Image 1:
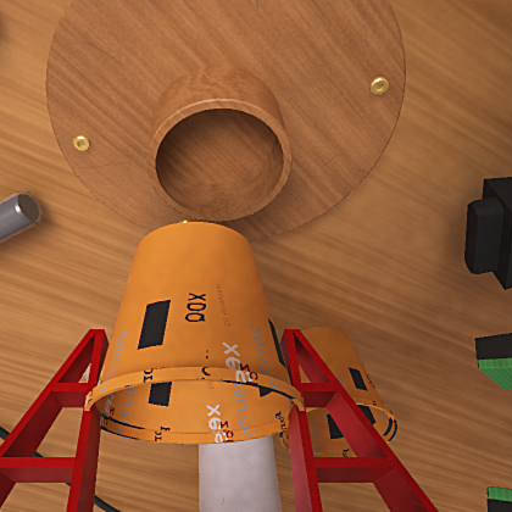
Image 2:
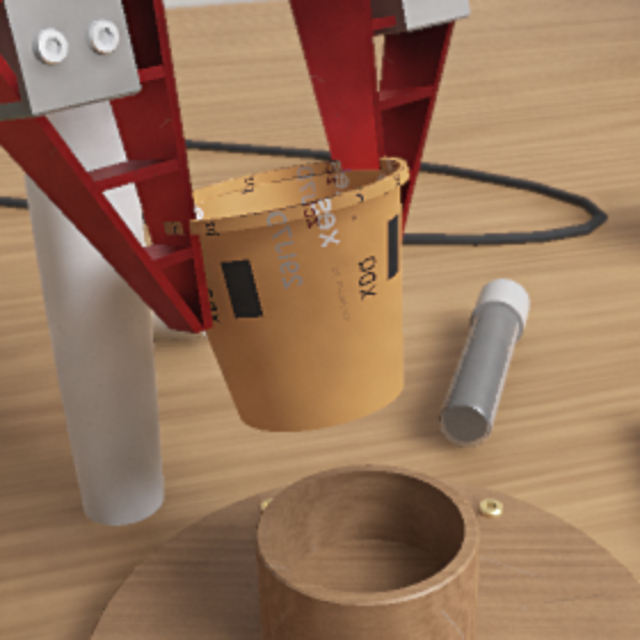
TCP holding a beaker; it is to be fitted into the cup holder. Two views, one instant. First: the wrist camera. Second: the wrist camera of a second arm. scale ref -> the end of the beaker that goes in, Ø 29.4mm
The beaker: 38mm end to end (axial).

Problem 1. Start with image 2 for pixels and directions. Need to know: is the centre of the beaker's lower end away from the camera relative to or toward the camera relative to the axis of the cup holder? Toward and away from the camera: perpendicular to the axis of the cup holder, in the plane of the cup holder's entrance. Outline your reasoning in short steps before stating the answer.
Image 2: leading end at (321, 396), cup holder at (366, 526)
Image 1: leading end at (194, 256), cup holder at (219, 166)
Let g be the gap along the axis, d the offset away from image 2's camera, and s the offset to the right in image 2
s ≈ -7.0 mm
In image 2 it looks 22.3 mm out along the axis: 0.8 g + 0.6 d + 0.01 s = 22.3
In image 1 it looks -8.1 mm across the axis (right is positive): -0.75 d - 0.66 s = -8.1
Solving: g = 15.2 mm, d = 17.0 mm
Answer: away
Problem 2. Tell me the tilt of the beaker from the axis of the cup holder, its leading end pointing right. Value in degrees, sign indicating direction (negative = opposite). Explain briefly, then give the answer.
Leading end at (321, 396)
30 mm back along its center line: (287, 232)
If it were straight, that would be at (314, 238)
The difference has a component of 27.2 px left
At about 5.97 px/mm, that's 27.2 / 5.97 = 4.6 mm
Its back end leans asin(4.6 / 30) = 9° that way, so its leading end points right
Answer: 9
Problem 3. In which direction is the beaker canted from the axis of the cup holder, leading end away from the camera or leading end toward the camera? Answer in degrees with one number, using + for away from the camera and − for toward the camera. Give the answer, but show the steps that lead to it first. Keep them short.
If it were straight, the beaker would be seen about 60° from end-on
It's seen about 70° from end-on
Its back end leans 70 - 60 = 10° away from the camera, so its leading end points toward the camera
Answer: -10
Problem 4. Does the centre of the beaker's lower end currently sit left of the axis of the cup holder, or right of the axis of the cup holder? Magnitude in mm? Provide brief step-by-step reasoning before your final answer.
Leading end at (321, 396), cup holder at (366, 526)
Gap along the axis ≈ 15.2 mm
Pushed straight in, it lands at (324, 470)
Its miss has a component of 39.9 px left
Scale that way ≈ 5.74 px/mm
Offset = 39.9 / 5.74 = 7.0 mm
Answer: left, 7.0 mm
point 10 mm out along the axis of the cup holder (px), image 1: (221, 189)
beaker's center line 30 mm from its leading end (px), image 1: (194, 376)
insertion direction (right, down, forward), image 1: [0.00, -0.60, 0.80]
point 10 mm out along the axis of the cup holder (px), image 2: (365, 476)
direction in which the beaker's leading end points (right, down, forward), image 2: [0.19, 0.96, 0.22]
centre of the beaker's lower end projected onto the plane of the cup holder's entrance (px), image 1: (194, 218)
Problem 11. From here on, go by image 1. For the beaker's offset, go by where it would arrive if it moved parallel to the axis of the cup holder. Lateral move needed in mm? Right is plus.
7.3 mm
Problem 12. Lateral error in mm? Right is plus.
-7.3 mm
